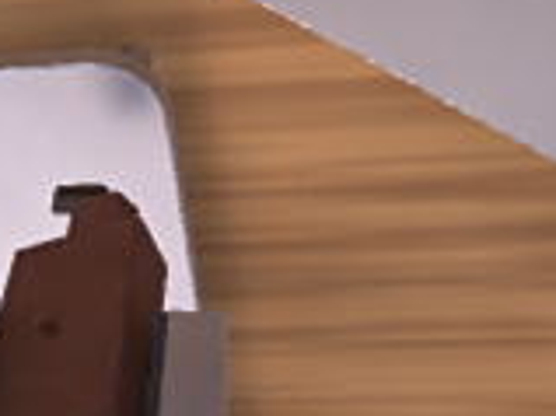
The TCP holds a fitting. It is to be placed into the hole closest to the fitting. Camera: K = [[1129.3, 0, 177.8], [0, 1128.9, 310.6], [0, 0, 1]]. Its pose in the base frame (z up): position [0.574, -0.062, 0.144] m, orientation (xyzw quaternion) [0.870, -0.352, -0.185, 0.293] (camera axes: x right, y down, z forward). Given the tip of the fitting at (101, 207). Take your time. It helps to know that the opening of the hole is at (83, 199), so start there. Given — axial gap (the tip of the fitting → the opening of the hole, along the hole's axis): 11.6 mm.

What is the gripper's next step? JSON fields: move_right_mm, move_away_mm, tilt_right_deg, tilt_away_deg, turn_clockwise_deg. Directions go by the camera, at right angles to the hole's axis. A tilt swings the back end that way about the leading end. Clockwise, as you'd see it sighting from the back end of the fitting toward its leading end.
{"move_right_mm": -2.8, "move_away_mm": 8.0, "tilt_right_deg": -3, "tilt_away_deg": 0, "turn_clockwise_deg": 15}

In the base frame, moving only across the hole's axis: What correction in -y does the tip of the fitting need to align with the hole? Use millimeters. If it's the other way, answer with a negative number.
1

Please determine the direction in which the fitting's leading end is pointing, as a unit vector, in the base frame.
[-0.02, 0.05, -1.00]

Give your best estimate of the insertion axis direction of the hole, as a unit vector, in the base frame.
[0.00, 0.00, -1.00]
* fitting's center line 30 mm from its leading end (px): (70, 365)
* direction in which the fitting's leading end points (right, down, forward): [0.07, -0.65, 0.75]
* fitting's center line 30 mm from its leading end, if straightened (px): (57, 361)
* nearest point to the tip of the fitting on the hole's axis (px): (67, 247)
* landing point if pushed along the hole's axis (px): (115, 160)
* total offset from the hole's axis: 9 mm
